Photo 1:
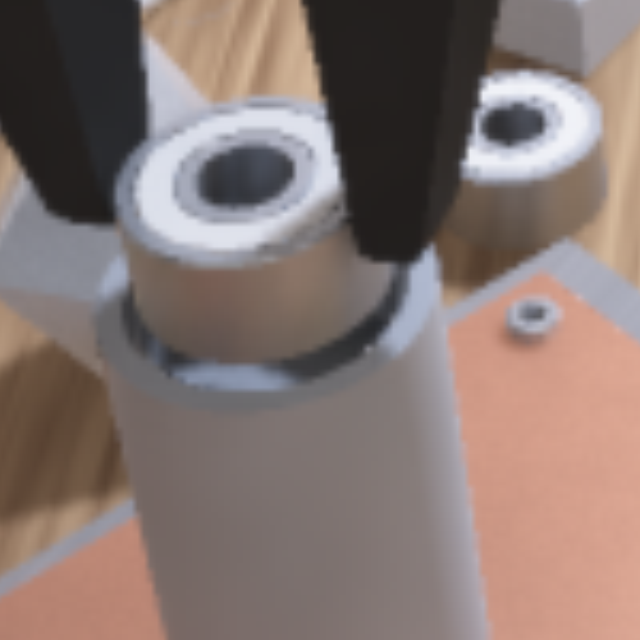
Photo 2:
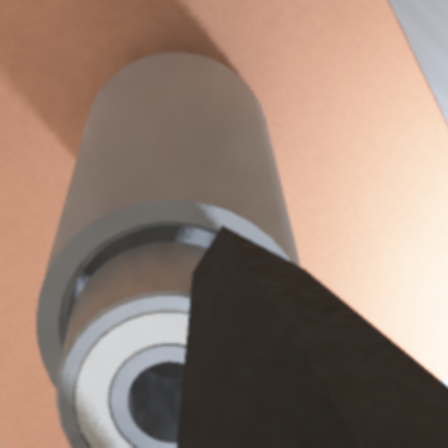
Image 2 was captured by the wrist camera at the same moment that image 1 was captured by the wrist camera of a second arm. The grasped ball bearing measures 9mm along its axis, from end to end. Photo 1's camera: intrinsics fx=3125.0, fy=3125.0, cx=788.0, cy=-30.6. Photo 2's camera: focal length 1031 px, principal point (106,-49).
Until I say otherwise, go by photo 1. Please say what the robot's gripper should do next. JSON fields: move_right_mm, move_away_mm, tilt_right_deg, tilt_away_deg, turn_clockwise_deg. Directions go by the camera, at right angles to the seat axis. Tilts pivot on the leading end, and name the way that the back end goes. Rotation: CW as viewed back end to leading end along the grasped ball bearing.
{"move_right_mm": -0.1, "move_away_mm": 0.0, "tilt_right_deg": 1, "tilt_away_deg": 0, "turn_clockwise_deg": 0}

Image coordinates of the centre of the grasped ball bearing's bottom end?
(265,274)

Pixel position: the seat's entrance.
(266,292)

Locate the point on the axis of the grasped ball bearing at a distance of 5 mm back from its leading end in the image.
(254,220)

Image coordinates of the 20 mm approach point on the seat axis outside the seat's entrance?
(225,68)

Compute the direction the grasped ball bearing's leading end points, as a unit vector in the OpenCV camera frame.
[0.06, 0.80, 0.59]

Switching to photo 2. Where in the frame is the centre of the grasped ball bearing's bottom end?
(173,341)

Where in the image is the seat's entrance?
(173,329)

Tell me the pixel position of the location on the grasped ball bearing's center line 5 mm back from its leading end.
(172,373)

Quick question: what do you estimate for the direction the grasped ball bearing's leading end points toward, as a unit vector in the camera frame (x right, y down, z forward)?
[0.08, -0.16, 0.98]

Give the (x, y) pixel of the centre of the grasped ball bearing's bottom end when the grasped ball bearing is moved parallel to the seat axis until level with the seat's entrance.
(173,331)

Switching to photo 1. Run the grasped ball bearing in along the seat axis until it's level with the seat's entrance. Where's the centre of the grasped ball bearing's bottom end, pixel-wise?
(268,291)
